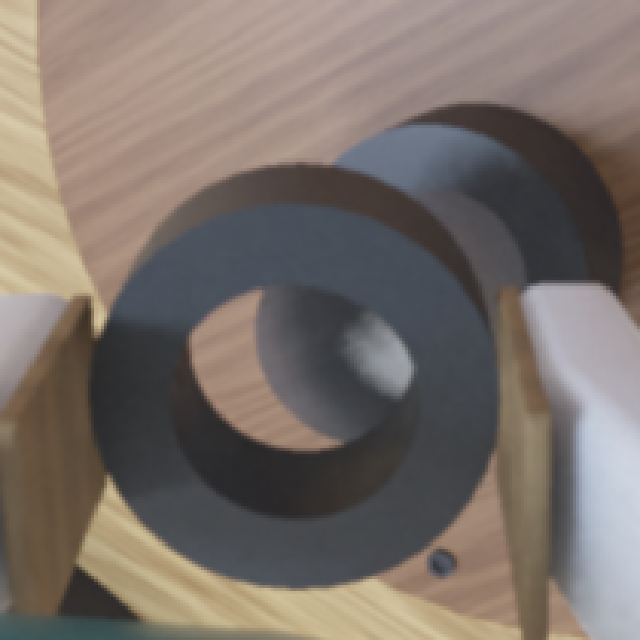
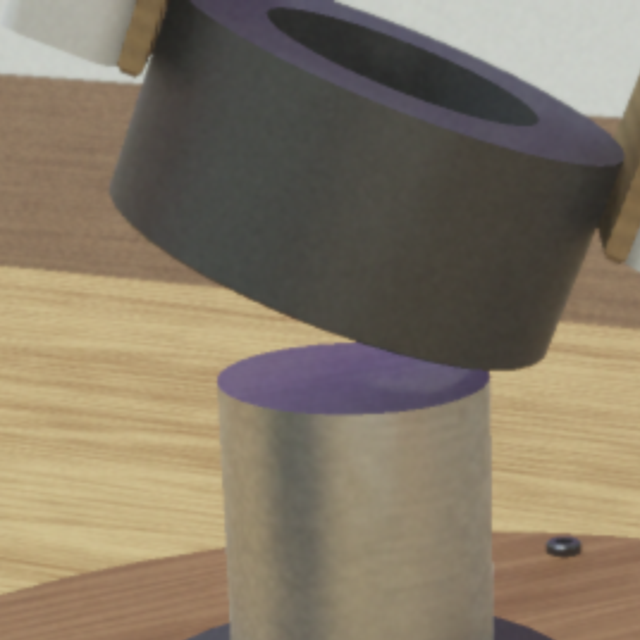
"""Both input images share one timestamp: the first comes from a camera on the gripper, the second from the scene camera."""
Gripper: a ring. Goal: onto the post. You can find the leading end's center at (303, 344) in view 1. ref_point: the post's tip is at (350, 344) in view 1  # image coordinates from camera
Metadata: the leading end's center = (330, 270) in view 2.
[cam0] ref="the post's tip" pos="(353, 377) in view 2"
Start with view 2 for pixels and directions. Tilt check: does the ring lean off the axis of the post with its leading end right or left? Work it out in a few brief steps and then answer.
Leading end at (330, 270)
10 mm back along its center line: (370, 159)
If it were straight, that would be at (326, 151)
The difference has a component of 43.6 px right
At about 11.93 px/mm, that's 43.6 / 11.93 = 3.7 mm
Its rear end leans asin(3.7 / 10) = 22° that way, so its leading end points left
Final answer: Left

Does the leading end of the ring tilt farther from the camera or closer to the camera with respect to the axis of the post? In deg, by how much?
2° farther

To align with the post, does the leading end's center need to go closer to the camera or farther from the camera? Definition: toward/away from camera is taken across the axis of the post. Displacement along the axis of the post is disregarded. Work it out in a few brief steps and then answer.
View 2: leading end at (330, 270), post at (353, 377)
View 1: leading end at (303, 344), post at (350, 344)
Let g be the gap along the axis, d the offset away from view 2's camera, and s the offset to the right in view 2
s ≈ -1.7 mm
In view 2 it looks 9.0 mm out along the axis: 0.97 g + 0.26 d = 9.0
In view 1 it looks -3.0 mm across the axis (down is positive): -0.8 d + 0.61 s = -3.0
Solving: g = 8.6 mm, d = 2.5 mm
Final answer: Closer
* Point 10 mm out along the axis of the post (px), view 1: (314, 371)
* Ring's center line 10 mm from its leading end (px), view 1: (298, 376)
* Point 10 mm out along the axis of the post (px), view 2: (350, 261)
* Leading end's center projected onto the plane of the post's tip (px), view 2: (334, 370)
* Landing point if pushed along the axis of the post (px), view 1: (335, 322)
